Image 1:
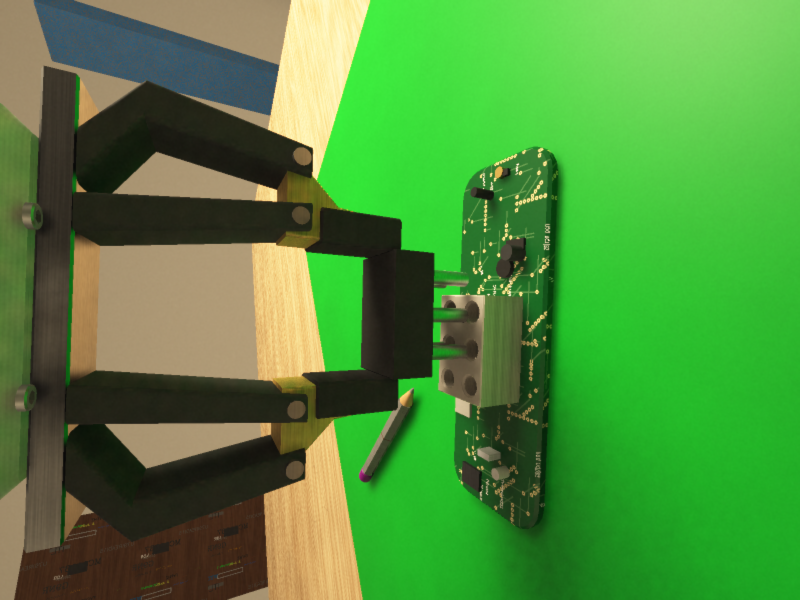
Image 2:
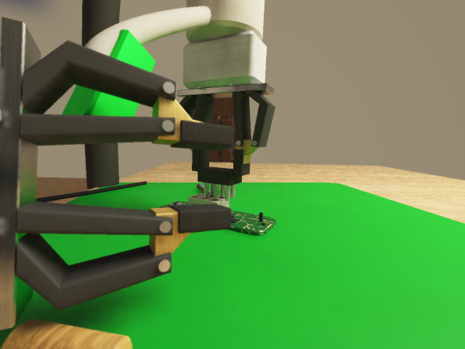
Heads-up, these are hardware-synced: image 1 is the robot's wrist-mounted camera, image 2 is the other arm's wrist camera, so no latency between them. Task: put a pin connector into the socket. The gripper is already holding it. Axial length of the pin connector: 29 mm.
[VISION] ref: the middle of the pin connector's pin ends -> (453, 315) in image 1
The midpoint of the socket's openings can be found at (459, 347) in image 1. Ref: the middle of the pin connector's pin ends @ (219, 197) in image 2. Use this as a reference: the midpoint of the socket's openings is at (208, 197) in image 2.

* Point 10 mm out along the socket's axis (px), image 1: (434, 347)
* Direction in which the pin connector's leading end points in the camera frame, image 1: [0.89, 0.03, 0.45]
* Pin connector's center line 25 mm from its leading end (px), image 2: (220, 173)
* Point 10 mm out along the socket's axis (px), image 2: (208, 187)
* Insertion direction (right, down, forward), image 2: [-0.02, 0.99, 0.14]
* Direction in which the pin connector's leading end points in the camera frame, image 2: [-0.04, 0.99, 0.12]
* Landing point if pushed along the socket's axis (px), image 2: (219, 198)
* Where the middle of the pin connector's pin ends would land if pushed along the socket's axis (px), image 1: (454, 315)
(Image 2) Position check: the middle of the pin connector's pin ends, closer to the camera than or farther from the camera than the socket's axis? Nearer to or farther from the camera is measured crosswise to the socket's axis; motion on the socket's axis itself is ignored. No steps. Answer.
Closer
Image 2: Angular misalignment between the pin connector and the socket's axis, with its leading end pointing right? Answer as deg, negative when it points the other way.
-1
